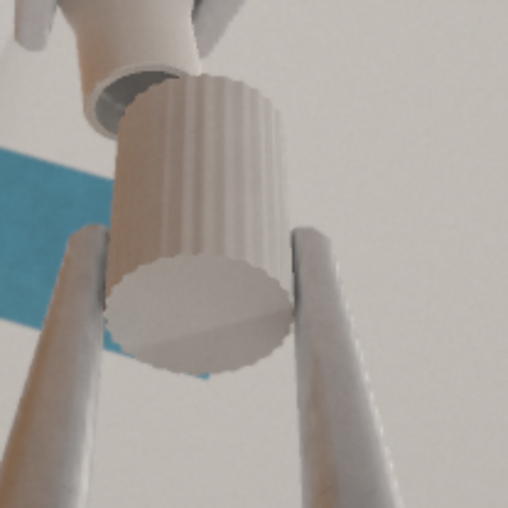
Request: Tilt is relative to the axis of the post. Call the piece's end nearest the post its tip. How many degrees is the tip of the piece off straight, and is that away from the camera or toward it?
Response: 6°, away from the camera

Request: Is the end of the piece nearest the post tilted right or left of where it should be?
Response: right

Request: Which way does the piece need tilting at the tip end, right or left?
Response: Left

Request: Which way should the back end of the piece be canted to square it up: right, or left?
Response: It should be canted right.

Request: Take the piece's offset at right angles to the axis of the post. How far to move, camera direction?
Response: 2 mm toward the camera.

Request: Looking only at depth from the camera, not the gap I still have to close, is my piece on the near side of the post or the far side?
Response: It's on the far side.

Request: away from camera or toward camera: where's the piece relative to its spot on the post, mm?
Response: away from camera, 2 mm

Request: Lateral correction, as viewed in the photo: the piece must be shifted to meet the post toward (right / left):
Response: Left
